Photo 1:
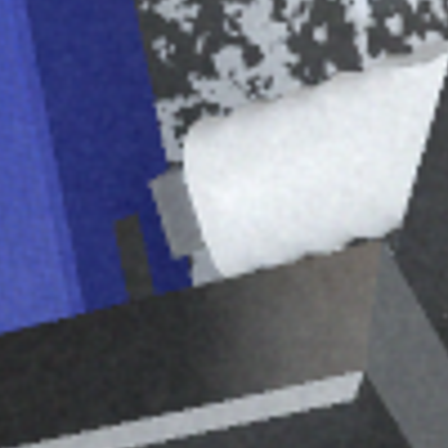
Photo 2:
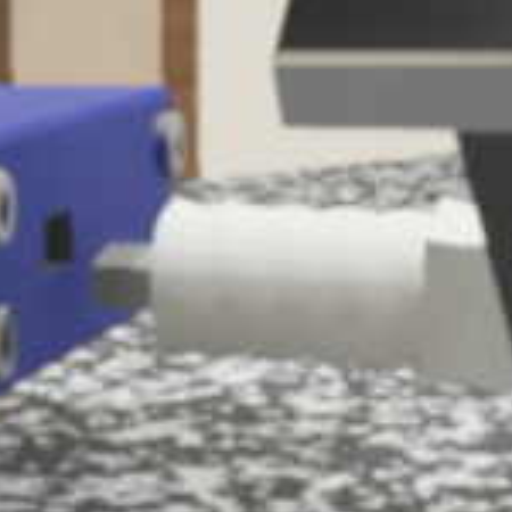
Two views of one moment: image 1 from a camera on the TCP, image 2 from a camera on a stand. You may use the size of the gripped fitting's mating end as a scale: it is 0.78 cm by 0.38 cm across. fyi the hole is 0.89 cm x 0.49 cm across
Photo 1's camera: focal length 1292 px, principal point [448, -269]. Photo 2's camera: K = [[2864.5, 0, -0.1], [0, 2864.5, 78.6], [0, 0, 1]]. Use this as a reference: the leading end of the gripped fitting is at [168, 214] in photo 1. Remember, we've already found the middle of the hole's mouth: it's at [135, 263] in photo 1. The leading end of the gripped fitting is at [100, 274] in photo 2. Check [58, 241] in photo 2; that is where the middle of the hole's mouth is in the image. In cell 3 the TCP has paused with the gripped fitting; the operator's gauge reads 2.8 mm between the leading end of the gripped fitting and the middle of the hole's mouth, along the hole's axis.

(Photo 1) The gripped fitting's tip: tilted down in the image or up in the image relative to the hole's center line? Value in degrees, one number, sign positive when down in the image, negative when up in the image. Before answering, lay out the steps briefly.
Tip at [168, 214]
20 mm back along its center line: [348, 156]
If it were straight, that would be at [349, 167]
The difference has a component of 10.5 px up in the image
At about 10.73 px/mm, that's 10.5 / 10.73 = 1.0 mm
Its rear end leans asin(1.0 / 20) = 3° that way, so its tip points down in the image
Final answer: 3

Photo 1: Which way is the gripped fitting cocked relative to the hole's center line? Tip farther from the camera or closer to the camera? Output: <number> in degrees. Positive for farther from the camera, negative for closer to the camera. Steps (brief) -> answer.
Tip at [168, 214]
20 mm back along its center line: [348, 156]
If it were straight, that would be at [349, 167]
The difference has a component of 1.9 px farther from the camera
At about 3.86 px/mm, that's 1.9 / 3.86 = 0.5 mm
Its rear end leans asin(0.5 / 20) = 1° that way, so its tip points closer to the camera
Final answer: -1

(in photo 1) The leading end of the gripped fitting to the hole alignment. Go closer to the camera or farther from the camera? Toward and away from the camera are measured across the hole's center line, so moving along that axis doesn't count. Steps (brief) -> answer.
Photo 1: tip at [168, 214], hole at [135, 263]
Photo 2: tip at [100, 274], hole at [58, 241]
Let g be the gap along the axis, d the offset away from photo 1's camera, and s the offset downward in photo 1
s ≈ -3.7 mm
In photo 1 it looks 3.9 mm out along the axis: 0.86 g + 0.52 d + 0.01 s = 3.9
In photo 2 it looks 2.8 mm across the axis (down is positive): 1.0 d + 0.04 s = 2.8
Solving: g = 2.8 mm, d = 2.9 mm
Final answer: closer

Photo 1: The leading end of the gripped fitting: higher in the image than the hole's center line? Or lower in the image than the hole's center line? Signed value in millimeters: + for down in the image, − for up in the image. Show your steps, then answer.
Tip at [168, 214], hole at [135, 263]
Gap along the axis ≈ 2.8 mm
Pushed straight in, it lands at [144, 220]
Its miss has a component of 39.6 px up in the image
Scale that way ≈ 10.6 px/mm
Offset = 39.6 / 10.6 = 3.7 mm
Final answer: -3.7

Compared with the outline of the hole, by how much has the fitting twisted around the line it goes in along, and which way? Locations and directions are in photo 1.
Anticlockwise, 7°.

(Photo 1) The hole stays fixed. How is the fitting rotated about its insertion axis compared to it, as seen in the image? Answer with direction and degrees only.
counterclockwise 7 degrees
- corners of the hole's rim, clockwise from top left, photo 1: [112, 222], [138, 212], [156, 304], [131, 317]
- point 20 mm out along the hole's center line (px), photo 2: [284, 246]
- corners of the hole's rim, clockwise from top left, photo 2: [44, 219], [72, 208], [72, 262], [44, 275]
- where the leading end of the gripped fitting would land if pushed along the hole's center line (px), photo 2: [70, 274]
